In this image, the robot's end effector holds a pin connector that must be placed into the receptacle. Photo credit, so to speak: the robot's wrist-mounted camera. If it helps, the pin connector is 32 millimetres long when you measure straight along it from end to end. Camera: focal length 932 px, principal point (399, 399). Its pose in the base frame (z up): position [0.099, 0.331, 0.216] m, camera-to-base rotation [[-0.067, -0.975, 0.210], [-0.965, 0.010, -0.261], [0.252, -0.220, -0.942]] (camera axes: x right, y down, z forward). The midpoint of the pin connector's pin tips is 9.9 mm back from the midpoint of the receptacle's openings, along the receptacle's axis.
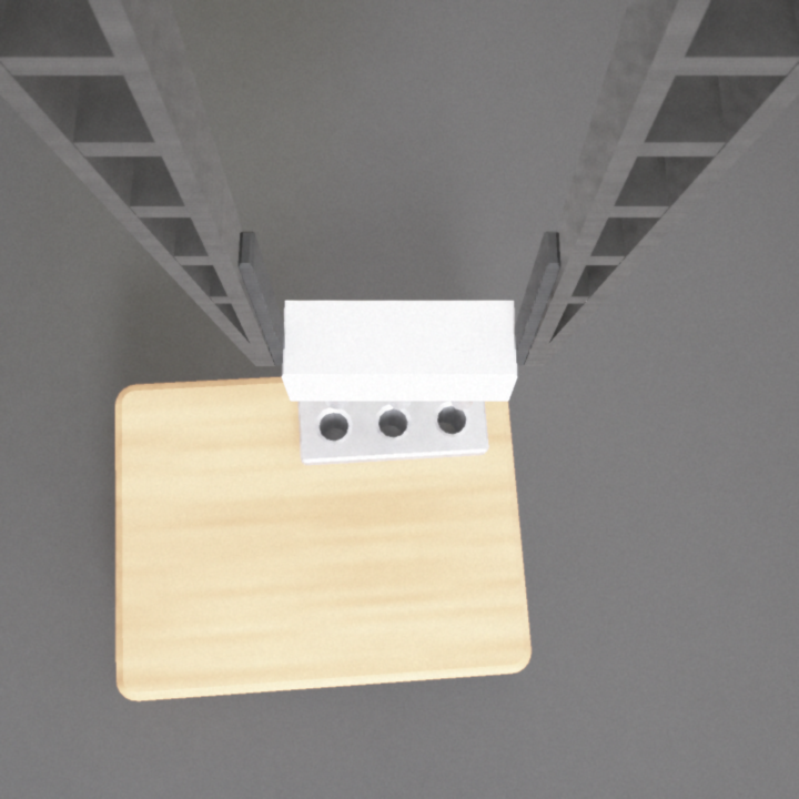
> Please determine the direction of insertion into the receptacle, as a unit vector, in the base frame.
[0.00, -0.20, -0.98]
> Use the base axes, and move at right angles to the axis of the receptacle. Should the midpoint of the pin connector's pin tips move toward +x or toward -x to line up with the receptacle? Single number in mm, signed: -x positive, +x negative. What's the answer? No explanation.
2.8
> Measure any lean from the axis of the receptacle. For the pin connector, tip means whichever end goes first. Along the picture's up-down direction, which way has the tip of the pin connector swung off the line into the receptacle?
Downward
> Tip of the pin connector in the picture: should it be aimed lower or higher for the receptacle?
higher
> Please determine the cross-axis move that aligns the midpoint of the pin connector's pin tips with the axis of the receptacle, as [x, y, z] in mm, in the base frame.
[-2.8, 0.9, -0.2]
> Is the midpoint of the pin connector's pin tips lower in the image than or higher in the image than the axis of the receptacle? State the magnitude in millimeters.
higher, 2.8 mm
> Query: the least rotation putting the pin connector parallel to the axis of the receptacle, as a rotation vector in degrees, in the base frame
[3, -5, 1]
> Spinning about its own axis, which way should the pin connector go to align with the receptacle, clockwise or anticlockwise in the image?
It should go anticlockwise.
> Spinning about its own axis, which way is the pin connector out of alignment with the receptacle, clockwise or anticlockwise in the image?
It's out clockwise.
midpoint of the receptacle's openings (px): (393, 422)
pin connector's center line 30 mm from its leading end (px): (399, 342)
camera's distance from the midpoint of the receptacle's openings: 18.8 cm
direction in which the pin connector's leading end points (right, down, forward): [0.00, 0.30, 0.95]
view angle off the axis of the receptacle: 11°
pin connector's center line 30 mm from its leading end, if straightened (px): (408, 358)
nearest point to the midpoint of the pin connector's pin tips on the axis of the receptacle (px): (395, 412)
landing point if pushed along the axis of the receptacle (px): (397, 408)
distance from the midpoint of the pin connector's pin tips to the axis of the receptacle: 2.9 mm
